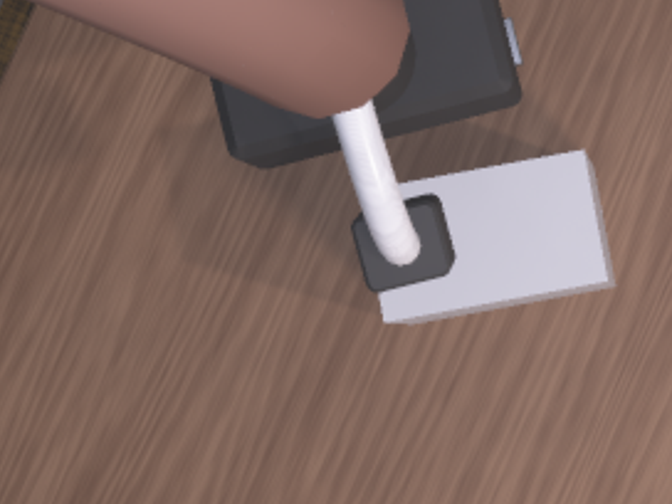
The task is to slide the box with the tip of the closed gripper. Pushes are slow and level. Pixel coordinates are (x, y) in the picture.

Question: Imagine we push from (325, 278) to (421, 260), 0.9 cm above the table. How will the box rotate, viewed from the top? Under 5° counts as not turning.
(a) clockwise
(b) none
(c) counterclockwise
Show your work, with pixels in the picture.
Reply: In the picture, it goes mostly right.
The center of mass is at (494, 241). Projected to the push's height, it's at (501, 244).
The push's line passes through the center of mass.
Pushing right, through the center of mass, slides it with almost no turn.
Answer: b
